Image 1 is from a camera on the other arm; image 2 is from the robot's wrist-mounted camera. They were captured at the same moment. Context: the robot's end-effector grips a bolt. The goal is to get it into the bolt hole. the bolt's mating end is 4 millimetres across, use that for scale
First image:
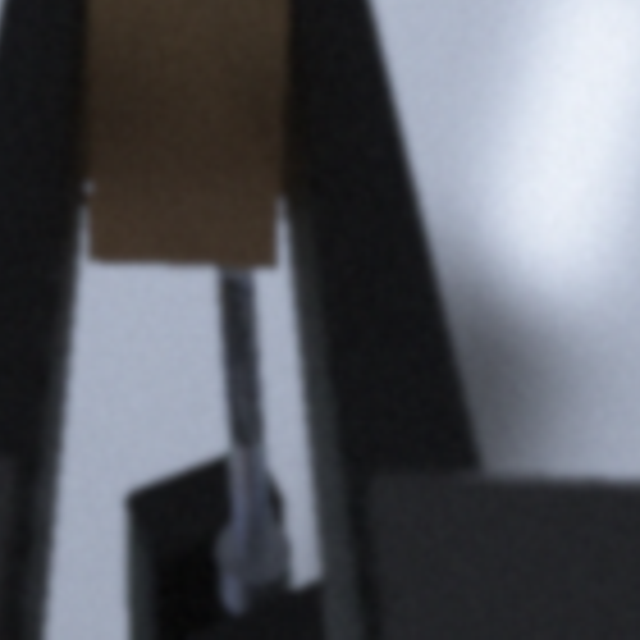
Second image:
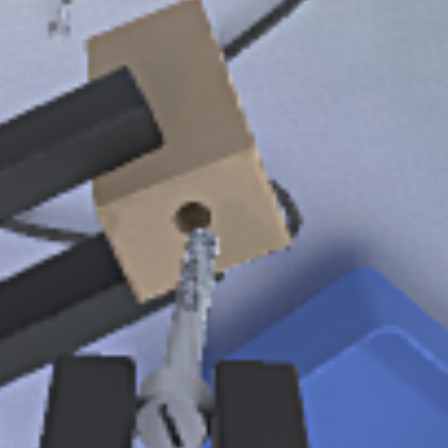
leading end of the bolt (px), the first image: x=234, y=264
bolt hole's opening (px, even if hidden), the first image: x=201, y=172
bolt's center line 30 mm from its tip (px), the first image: x=256, y=567
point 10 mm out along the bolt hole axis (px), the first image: x=199, y=260
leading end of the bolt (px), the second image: x=202, y=241
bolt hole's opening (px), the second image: x=192, y=218
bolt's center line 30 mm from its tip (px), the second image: x=173, y=411
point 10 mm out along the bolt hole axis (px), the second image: x=201, y=260
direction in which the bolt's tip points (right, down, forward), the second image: [0.15, -0.31, 0.94]
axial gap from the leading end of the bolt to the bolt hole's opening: 12 mm
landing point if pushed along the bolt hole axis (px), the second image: x=192, y=193
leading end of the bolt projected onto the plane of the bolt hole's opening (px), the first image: x=237, y=164

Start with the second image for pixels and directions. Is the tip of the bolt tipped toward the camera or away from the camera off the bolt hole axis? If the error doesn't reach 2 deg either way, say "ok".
away

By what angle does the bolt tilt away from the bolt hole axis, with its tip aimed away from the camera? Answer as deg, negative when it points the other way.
3

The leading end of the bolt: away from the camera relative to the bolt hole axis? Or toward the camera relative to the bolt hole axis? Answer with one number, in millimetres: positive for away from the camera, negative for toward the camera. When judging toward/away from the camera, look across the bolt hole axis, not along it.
-4
